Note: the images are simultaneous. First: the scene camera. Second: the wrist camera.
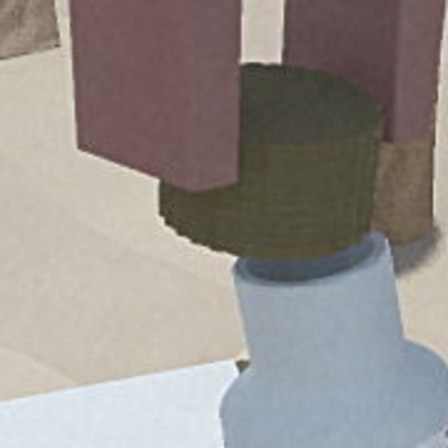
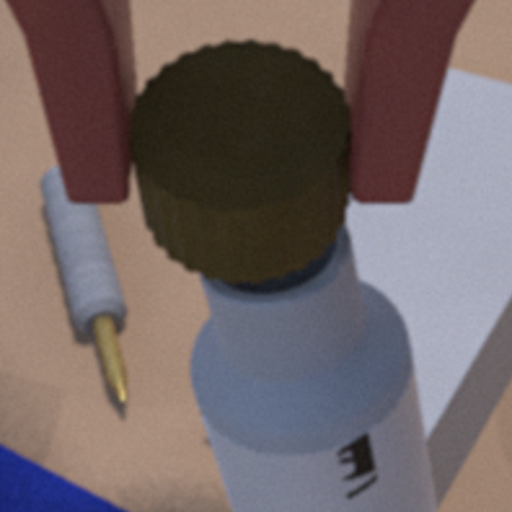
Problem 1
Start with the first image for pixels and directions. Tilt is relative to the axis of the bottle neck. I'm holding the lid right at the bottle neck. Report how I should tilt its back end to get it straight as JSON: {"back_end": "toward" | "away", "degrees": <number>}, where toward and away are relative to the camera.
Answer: {"back_end": "away", "degrees": 5}
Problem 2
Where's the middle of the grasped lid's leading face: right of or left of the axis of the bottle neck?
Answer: left
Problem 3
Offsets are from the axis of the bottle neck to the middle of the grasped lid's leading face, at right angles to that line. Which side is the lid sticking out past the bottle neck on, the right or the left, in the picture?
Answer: left
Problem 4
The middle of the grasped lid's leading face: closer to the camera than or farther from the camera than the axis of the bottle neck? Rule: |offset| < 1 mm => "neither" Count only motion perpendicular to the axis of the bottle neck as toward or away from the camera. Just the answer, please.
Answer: farther
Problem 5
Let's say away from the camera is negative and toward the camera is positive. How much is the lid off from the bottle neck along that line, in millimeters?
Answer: -1.4 mm
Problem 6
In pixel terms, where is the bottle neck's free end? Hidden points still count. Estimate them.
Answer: [310, 255]
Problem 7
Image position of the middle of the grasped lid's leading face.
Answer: [265, 213]
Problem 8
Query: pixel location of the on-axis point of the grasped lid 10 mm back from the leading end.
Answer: [271, 136]
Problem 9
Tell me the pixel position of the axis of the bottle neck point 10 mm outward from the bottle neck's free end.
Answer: [295, 177]
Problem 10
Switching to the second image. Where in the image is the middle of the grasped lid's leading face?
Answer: [245, 196]
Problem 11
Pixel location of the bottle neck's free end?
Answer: [273, 248]
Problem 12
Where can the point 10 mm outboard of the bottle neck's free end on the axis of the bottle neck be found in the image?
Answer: [258, 187]
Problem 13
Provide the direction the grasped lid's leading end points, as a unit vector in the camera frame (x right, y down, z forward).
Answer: [0.06, 0.57, 0.82]
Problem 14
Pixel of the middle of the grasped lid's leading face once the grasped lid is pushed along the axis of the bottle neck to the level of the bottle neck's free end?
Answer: [254, 230]
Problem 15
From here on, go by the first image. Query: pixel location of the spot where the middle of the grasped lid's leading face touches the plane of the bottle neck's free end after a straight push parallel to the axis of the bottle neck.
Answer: [273, 257]
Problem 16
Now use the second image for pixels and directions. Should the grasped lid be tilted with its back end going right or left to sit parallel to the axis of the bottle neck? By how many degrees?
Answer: 5° left
